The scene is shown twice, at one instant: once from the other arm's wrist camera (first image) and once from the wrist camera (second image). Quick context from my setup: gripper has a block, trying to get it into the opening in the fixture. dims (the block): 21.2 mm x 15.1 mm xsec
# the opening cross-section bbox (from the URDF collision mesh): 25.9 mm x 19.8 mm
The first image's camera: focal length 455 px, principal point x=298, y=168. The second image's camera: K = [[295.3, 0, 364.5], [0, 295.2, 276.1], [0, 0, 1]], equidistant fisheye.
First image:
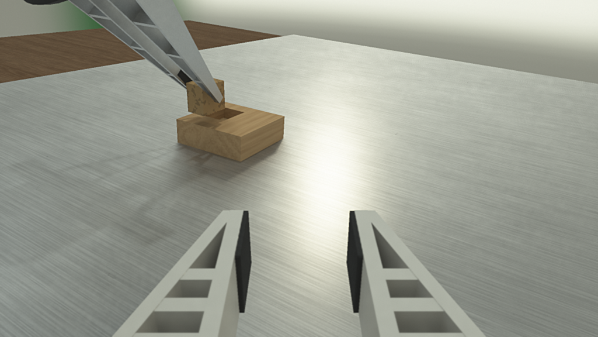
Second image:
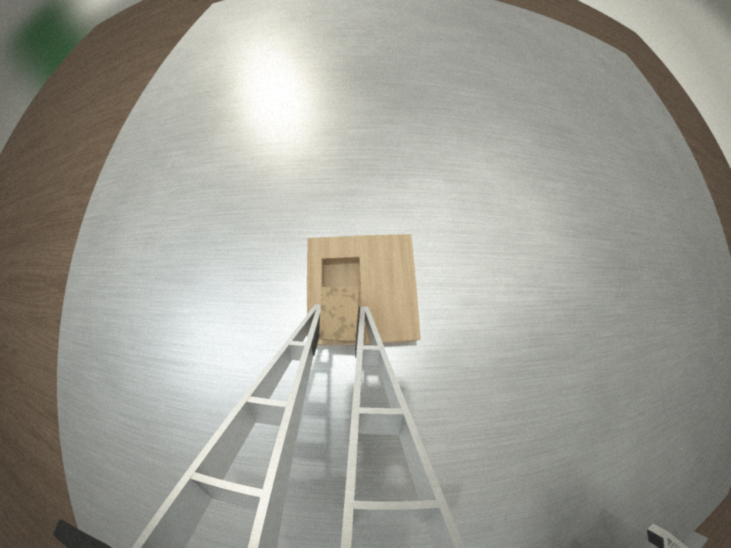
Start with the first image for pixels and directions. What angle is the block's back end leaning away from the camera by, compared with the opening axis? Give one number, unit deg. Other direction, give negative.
-1
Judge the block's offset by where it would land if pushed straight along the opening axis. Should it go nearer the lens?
No
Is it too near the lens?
Yes
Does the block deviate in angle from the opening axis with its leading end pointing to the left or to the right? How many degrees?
2 degrees right
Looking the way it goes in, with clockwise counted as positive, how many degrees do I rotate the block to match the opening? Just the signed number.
-5
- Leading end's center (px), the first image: x=206, y=110
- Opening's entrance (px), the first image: x=223, y=113
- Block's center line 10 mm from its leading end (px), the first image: x=206, y=96
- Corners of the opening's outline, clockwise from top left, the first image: x=201, y=115, x=223, y=107, x=244, y=112, x=223, y=120
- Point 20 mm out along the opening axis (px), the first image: x=223, y=87
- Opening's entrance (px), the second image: x=341, y=281
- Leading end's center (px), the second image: x=342, y=318
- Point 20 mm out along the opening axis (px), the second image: x=338, y=270
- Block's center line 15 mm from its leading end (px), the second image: x=339, y=315
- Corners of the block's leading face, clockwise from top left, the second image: x=328, y=295, x=359, y=297, x=357, y=342, x=325, y=340
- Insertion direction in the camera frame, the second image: [-0.01, 0.27, 0.96]
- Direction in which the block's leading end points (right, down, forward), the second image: [0.00, 0.24, 0.97]
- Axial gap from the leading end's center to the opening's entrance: 7.6 mm
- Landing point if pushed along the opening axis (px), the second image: x=343, y=320
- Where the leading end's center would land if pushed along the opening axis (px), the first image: x=207, y=120
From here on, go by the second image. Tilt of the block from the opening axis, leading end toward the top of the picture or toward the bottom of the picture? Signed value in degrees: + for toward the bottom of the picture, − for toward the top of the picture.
-2
